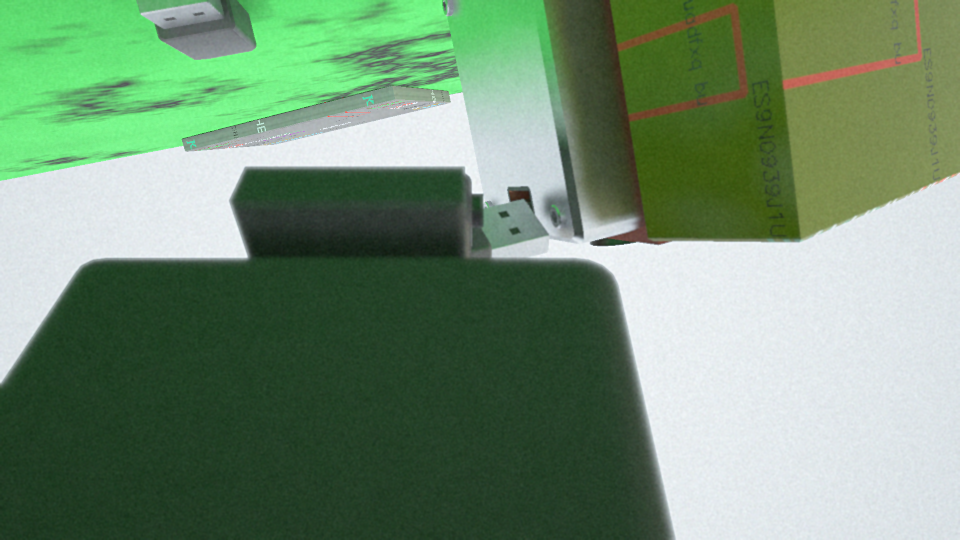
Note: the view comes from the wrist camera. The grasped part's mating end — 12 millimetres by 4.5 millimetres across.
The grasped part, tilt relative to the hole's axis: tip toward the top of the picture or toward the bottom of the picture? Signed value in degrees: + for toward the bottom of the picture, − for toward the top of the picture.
0
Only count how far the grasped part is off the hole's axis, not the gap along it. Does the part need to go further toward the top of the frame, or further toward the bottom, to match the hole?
Further toward the top
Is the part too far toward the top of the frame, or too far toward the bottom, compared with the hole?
Too far toward the bottom
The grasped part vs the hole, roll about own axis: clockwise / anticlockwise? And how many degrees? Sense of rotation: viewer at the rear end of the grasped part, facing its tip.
Clockwise, 35°
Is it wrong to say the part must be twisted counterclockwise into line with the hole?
No
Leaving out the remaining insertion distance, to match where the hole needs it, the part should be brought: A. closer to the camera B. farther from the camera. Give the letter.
B
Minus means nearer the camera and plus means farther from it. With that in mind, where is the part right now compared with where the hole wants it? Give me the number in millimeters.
-11.1 mm
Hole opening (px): [520, 201]
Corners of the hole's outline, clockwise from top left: [508, 190], [529, 190], [533, 213], [512, 211]
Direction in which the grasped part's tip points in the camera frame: [0.93, -0.24, 0.26]
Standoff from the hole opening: 2.0 mm
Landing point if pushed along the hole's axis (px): [545, 222]
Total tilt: 0°
